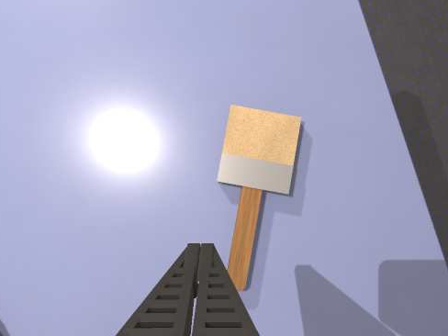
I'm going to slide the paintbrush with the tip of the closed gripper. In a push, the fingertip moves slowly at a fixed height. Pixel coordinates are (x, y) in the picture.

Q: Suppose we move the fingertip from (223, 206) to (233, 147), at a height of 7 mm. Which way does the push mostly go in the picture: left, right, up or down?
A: up

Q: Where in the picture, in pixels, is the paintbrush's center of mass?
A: (253, 177)

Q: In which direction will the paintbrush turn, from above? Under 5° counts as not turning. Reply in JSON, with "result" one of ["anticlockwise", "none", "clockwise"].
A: {"result": "clockwise"}
